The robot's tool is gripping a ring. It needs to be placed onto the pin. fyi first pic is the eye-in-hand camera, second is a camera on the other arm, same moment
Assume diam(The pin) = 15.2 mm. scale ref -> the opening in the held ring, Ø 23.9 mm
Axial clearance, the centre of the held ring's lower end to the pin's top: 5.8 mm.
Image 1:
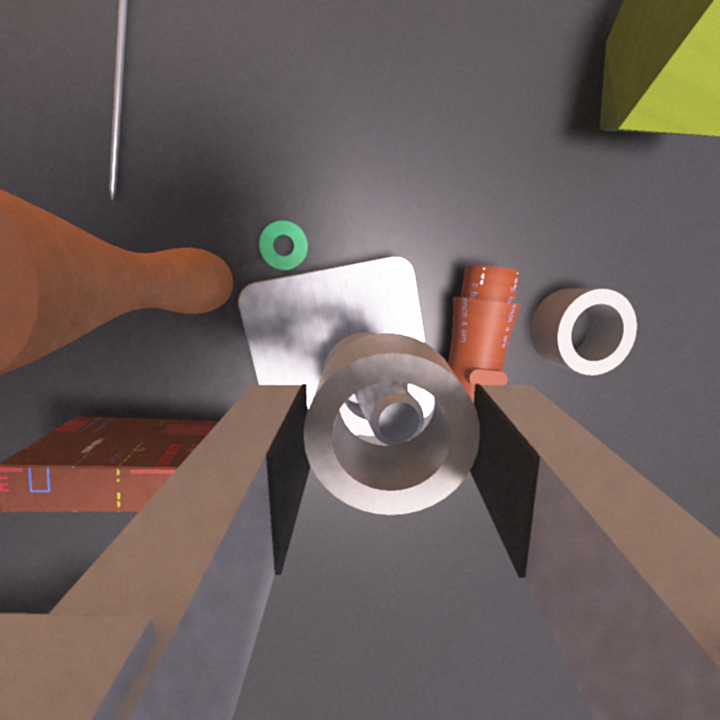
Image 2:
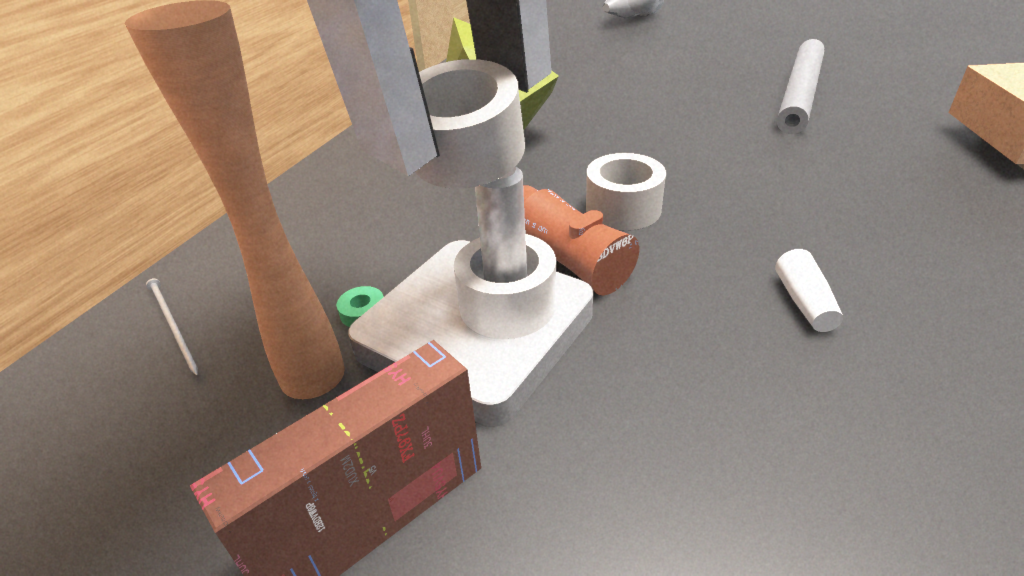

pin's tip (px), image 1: (399, 422)
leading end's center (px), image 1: (386, 401)
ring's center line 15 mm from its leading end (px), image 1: (389, 427)
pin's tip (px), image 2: (497, 170)
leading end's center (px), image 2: (467, 151)
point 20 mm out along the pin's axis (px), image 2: (493, 107)
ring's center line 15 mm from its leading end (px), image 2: (459, 108)
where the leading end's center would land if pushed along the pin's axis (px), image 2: (469, 168)
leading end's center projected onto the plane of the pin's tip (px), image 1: (382, 395)
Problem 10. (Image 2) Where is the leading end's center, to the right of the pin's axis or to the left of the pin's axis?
left
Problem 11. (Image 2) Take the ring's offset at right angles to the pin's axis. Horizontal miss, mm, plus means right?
-8.6 mm
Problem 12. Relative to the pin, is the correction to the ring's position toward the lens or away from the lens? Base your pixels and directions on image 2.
Toward the lens
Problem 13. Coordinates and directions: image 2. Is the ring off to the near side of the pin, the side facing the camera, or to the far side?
far
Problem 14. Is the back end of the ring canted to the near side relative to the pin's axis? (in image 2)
yes
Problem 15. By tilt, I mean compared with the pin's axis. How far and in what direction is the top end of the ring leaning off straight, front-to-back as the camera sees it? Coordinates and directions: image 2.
9° toward the camera
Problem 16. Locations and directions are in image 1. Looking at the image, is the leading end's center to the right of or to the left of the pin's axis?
left
